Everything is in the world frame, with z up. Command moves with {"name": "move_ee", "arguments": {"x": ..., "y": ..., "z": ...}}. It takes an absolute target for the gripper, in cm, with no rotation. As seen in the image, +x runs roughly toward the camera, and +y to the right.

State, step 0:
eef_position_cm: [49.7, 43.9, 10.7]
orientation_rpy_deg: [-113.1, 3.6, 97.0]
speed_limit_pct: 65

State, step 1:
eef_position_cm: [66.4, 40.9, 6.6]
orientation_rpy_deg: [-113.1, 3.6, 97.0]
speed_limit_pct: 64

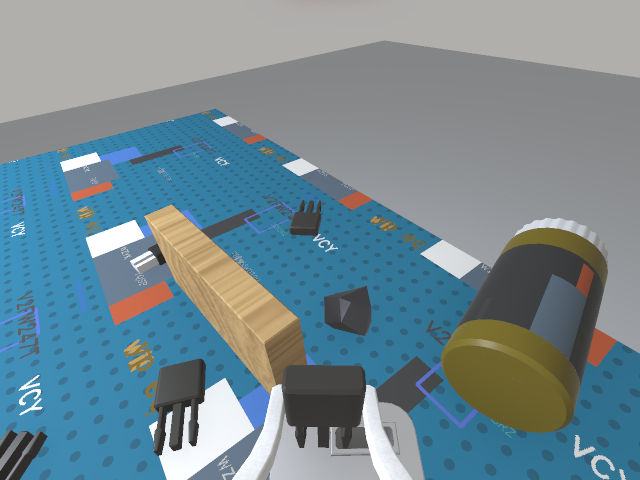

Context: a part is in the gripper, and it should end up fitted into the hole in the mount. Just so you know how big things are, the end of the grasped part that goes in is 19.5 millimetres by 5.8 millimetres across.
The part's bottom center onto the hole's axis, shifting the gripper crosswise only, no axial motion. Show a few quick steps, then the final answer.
Now at [66.4, 40.9, 6.6]
Move by [-0.2, 1.5, 0.0]
x: 66.4 - 0.2 = 66.2
y: 40.9 + 1.5 = 42.4
z: 6.6 + 0.0 = 6.6
Answer: {"name": "move_ee", "arguments": {"x": 66.2, "y": 42.4, "z": 6.6}}
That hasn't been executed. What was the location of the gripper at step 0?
[49.7, 43.9, 10.7]
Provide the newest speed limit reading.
64%
